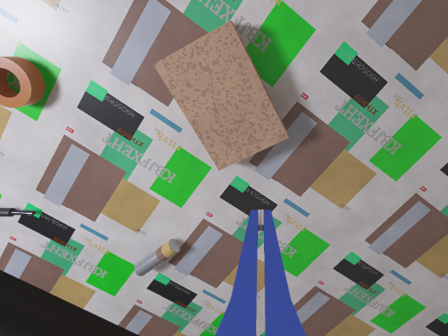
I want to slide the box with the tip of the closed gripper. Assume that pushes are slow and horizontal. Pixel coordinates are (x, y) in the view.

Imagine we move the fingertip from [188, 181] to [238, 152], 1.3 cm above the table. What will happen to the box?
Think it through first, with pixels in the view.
In the view, it goes mostly right.
The center of mass is at [226, 100].
The push's line passes below the center of mass.
Pushing right, below the center of mass, turns it counterclockwise.
Answer: It slides, and turns counterclockwise by about 15° (seen from above).
